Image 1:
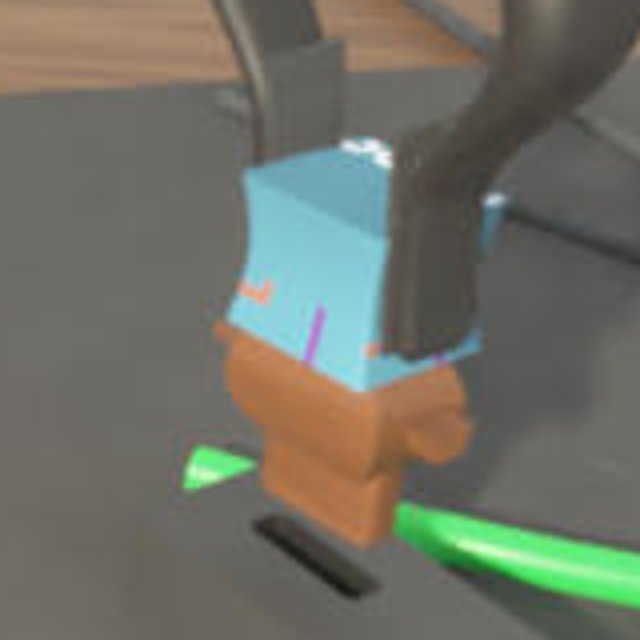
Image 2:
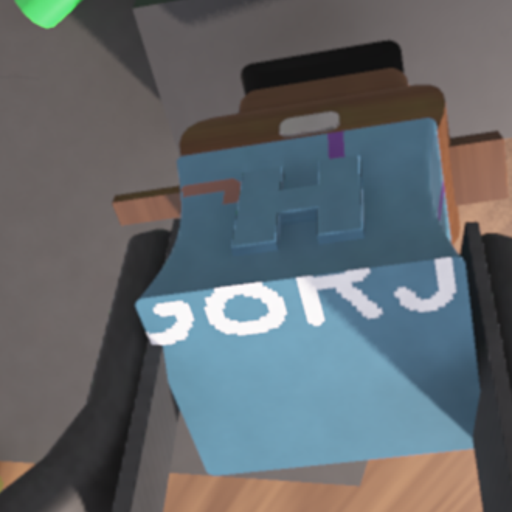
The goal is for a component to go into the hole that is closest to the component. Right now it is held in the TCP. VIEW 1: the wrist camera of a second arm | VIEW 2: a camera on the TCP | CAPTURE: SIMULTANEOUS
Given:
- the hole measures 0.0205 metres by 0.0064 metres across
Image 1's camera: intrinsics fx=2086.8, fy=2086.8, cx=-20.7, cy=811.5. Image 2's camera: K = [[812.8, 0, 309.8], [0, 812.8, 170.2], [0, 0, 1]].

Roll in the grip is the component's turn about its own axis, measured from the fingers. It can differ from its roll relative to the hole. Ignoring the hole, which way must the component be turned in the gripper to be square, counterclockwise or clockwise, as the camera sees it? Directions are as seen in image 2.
It must be turned clockwise in the gripper.

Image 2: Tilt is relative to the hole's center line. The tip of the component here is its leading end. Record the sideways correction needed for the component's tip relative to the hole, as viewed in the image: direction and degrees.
Left, 3°

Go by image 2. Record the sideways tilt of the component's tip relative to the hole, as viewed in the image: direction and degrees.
Right, 3°

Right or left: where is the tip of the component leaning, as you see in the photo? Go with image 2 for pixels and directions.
right
